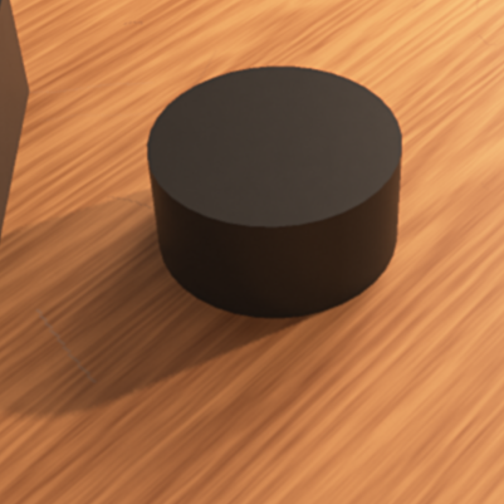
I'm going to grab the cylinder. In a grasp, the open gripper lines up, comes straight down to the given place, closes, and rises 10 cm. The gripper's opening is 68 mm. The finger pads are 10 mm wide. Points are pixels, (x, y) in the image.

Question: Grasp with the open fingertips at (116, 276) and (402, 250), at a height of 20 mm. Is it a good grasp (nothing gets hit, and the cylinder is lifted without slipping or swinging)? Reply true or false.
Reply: false
